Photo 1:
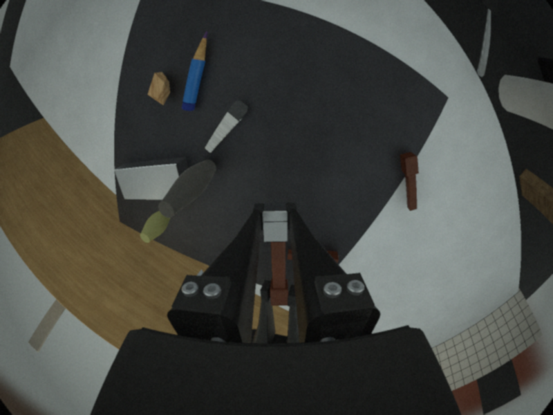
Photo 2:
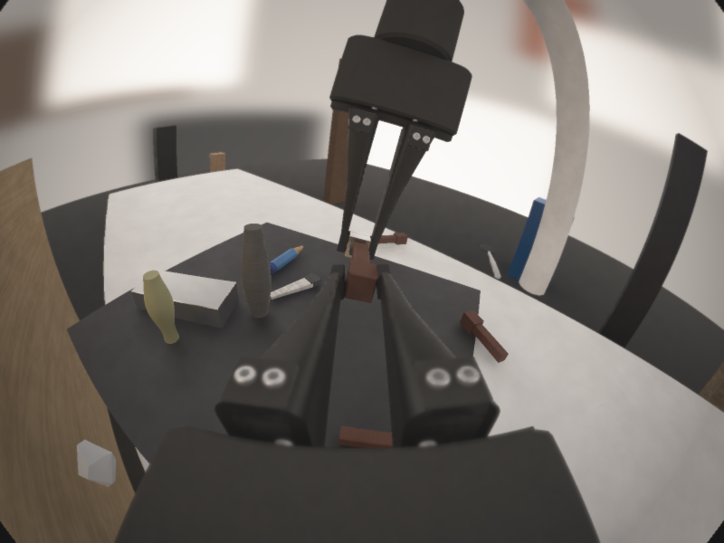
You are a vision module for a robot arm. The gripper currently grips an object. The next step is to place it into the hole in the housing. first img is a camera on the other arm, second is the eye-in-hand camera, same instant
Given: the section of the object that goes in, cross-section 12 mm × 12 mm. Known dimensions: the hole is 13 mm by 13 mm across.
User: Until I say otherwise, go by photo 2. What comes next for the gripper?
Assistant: Roll the object 2.0° clockwise, as seen from its tail end. Move the object 2.1 mm left. Then slide it straight in.

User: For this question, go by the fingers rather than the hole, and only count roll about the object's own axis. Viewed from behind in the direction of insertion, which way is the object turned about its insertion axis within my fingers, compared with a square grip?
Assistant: Clockwise

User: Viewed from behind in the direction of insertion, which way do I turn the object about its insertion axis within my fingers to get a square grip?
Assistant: Anticlockwise

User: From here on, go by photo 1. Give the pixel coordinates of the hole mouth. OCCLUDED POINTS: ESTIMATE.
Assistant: (275, 235)

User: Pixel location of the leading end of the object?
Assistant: (278, 238)

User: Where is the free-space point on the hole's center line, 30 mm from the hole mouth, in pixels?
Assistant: (276, 264)

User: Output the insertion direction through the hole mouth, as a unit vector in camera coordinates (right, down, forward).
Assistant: [-0.02, -0.93, -0.37]

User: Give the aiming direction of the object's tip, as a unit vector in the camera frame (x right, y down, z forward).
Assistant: [-0.02, -0.93, -0.37]

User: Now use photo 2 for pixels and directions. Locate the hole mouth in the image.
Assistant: (357, 248)

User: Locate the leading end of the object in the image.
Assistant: (360, 249)

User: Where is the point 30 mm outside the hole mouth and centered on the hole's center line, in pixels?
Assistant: (357, 260)

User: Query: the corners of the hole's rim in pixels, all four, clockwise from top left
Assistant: (352, 239), (367, 243), (363, 257), (348, 254)

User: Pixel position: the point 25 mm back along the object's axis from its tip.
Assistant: (360, 259)

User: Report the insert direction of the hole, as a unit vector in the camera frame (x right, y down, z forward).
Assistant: [-0.01, -0.34, 0.94]

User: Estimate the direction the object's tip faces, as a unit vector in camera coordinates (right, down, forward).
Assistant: [-0.01, -0.34, 0.94]

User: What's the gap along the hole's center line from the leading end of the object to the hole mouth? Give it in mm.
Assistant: 2.3 mm

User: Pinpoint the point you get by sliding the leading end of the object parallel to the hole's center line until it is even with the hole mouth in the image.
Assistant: (360, 249)

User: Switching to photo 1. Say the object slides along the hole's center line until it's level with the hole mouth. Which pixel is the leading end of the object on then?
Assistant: (278, 235)
